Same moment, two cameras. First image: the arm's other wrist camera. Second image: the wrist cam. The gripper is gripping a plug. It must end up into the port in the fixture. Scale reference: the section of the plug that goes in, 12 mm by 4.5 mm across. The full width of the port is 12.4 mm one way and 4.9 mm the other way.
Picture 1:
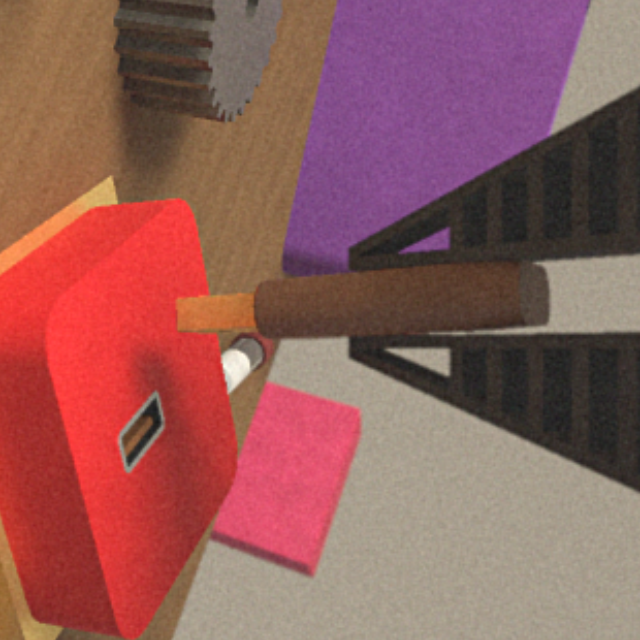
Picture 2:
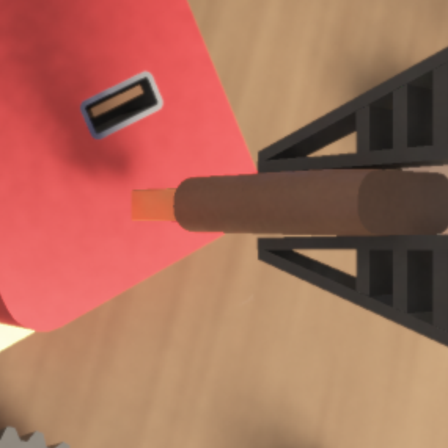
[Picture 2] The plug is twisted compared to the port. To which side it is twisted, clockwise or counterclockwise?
Clockwise
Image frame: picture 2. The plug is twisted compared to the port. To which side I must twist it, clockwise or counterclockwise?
Counterclockwise
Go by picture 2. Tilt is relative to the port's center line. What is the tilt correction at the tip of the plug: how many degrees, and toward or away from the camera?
5° away from the camera
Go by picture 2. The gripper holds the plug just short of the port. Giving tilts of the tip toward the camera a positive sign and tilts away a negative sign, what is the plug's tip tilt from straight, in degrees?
+5°
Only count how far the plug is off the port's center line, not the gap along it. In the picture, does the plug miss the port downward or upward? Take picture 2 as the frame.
It misses downward in the picture.
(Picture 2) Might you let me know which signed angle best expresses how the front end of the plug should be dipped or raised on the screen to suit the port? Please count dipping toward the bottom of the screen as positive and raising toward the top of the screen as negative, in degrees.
+3°
